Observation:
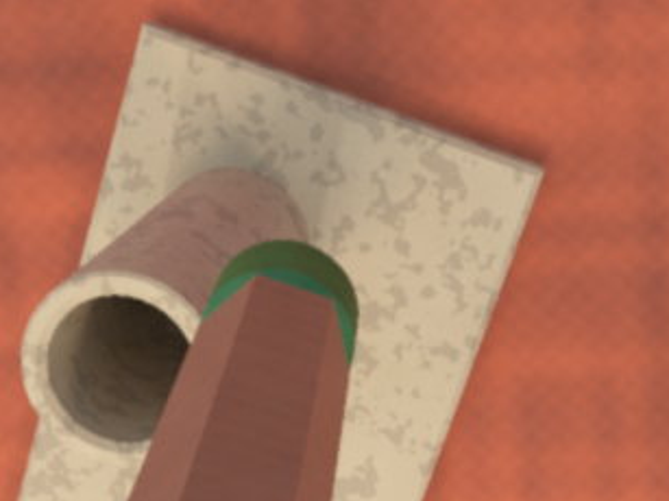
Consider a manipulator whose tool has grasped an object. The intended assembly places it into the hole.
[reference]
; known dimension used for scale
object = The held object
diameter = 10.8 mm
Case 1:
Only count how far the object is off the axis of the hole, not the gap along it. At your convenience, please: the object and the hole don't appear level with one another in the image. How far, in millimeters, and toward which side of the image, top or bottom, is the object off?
Toward the top, 10 mm
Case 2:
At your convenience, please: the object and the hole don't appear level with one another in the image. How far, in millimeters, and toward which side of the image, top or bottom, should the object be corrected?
Toward the bottom, 10 mm
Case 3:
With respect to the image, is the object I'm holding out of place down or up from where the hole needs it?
up
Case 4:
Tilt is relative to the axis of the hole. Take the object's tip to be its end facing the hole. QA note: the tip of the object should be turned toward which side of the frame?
Right
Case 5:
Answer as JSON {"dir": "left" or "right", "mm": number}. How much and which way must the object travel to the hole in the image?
{"dir": "left", "mm": 17}
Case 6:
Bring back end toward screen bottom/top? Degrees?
Toward screen top, 3°
